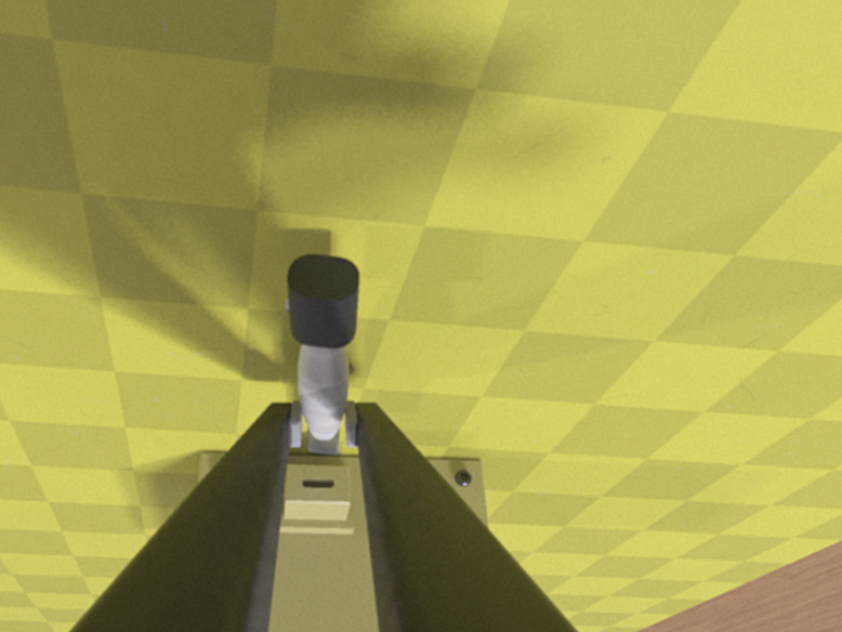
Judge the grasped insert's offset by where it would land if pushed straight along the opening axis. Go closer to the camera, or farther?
Closer.

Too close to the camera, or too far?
Too far.

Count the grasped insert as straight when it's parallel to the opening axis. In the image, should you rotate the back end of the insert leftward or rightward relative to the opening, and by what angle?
Rightward, 3.9°

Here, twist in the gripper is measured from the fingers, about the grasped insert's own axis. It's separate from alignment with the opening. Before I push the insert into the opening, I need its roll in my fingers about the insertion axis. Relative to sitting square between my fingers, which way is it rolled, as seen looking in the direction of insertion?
Clockwise

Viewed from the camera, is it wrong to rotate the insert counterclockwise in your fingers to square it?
No

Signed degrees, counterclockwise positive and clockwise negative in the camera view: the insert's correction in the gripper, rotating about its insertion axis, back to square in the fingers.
8.1°

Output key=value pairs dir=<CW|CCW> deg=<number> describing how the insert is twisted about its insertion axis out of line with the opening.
dir=CW deg=8.1

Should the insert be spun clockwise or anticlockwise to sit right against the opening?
anticlockwise

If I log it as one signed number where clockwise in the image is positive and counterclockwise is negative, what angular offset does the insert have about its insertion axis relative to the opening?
8.1°
